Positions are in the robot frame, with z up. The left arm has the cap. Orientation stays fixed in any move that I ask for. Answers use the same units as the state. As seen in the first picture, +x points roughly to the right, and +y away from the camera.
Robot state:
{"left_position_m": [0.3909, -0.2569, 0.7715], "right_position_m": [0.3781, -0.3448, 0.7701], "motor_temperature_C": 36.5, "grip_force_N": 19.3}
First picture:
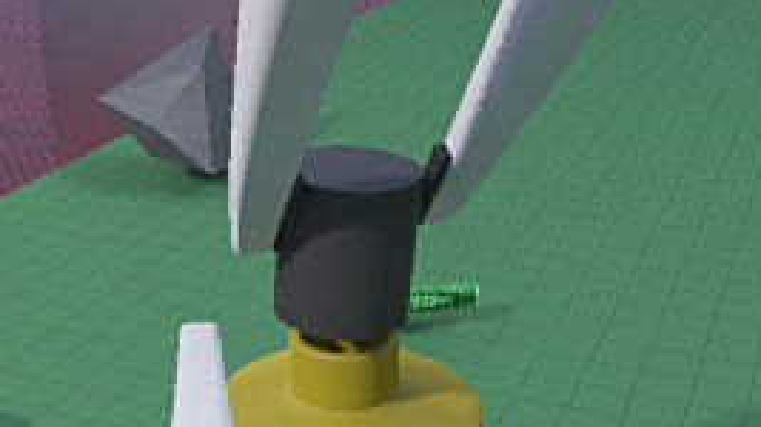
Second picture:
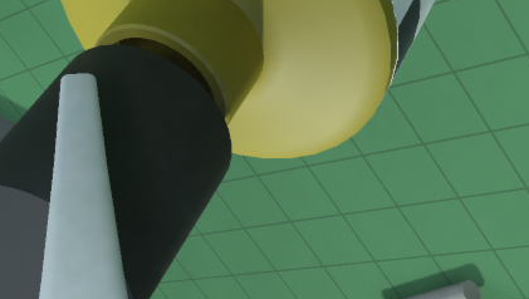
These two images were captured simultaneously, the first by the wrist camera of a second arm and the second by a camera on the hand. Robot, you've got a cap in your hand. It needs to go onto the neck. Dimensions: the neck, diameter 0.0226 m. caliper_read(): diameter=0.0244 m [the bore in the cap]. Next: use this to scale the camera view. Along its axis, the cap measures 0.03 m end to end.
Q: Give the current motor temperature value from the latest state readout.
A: 36.5 C
